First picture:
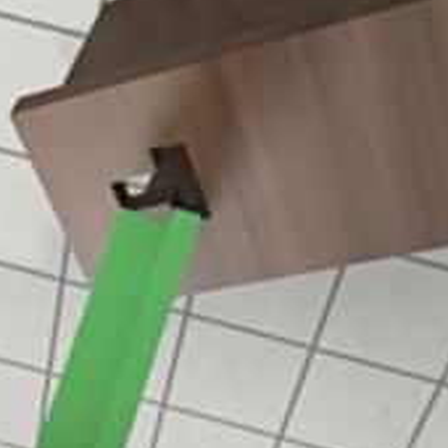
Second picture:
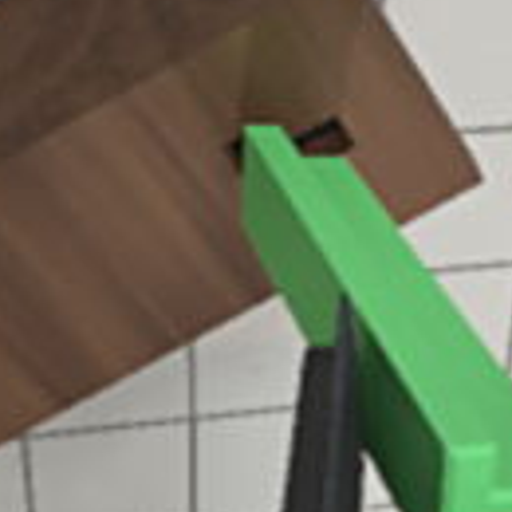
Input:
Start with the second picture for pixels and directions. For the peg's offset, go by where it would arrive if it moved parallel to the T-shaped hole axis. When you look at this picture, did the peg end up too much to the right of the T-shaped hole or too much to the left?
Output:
left
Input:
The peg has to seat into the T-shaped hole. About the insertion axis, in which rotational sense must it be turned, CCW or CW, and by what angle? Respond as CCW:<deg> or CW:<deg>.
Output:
CCW:34
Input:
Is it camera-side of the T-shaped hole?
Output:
Yes.
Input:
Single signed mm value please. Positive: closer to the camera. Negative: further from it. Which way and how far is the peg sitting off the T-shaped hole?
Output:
1.8
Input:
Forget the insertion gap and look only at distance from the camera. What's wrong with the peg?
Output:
Too close to the camera.
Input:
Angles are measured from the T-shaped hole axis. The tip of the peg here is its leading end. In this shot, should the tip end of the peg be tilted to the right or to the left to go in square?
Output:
It should be tilted to the right.
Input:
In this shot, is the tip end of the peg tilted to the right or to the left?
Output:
It's tilted to the left.
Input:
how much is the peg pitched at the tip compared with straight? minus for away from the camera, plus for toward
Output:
-18°
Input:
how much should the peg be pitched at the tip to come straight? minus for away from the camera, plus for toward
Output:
+18°
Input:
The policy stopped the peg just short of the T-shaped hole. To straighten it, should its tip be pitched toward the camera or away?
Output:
Its tip should be pitched toward the camera.
